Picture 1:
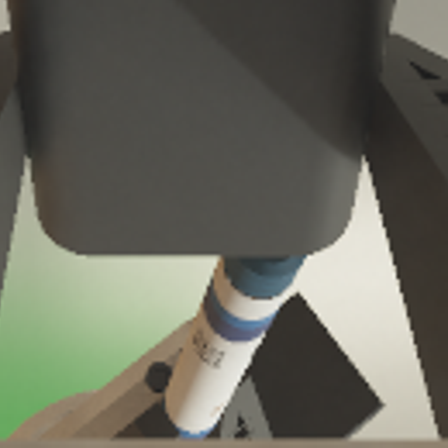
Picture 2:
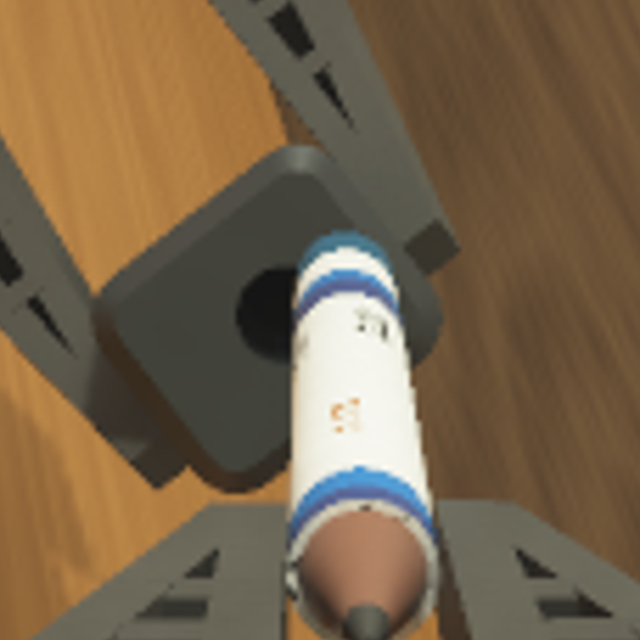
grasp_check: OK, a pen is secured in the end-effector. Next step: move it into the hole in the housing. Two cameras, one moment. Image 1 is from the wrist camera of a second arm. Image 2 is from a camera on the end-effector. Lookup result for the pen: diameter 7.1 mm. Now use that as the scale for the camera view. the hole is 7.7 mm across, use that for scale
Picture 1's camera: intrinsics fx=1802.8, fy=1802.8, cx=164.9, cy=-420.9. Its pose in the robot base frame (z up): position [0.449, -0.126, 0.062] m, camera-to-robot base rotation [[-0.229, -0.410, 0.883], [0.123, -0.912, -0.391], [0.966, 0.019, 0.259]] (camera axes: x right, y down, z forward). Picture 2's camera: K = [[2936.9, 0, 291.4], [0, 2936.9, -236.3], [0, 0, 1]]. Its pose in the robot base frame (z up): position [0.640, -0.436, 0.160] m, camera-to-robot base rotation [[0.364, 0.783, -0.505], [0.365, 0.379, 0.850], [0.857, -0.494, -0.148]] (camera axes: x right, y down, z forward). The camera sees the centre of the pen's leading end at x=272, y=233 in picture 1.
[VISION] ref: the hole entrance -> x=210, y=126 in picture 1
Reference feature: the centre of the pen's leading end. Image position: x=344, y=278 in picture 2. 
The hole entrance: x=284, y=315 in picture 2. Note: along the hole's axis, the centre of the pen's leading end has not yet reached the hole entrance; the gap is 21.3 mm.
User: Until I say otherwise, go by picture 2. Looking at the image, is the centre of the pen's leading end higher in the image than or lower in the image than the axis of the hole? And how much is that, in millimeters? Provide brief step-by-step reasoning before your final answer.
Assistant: Leading end at x=344, y=278, hole at x=284, y=315
Gap along the axis ≈ 21.3 mm
Pushed straight in, it lands at x=340, y=265
Its miss has a component of 49.3 px toward the top of the picture
Scale that way ≈ 12.73 px/mm
Offset = 49.3 / 12.73 = 3.9 mm
So: Higher, 3.9 mm
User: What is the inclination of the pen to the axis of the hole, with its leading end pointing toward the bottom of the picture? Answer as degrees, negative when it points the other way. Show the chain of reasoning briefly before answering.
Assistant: Leading end at x=344, y=278
50 mm back along its center line: x=354, y=435
If it were straight, that would be at x=360, y=321
The difference has a component of 115.4 px toward the bottom of the picture
At about 18.31 px/mm, that's 115.4 / 18.31 = 6.3 mm
Its rear end leans asin(6.3 / 50) = 7° that way, so its leading end points toward the top of the picture
So: -7
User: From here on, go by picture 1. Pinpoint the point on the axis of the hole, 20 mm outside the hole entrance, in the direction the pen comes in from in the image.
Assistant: x=205, y=223
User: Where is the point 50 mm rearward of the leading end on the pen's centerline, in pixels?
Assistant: x=213, y=359
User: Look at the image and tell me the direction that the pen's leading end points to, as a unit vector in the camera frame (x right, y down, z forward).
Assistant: [0.08, -0.57, -0.81]
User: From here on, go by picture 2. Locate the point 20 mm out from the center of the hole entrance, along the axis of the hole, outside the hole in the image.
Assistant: x=283, y=331
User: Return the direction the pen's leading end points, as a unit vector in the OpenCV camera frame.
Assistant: [0.01, 0.00, 1.00]
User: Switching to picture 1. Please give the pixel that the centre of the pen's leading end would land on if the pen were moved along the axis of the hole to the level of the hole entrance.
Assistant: x=284, y=131
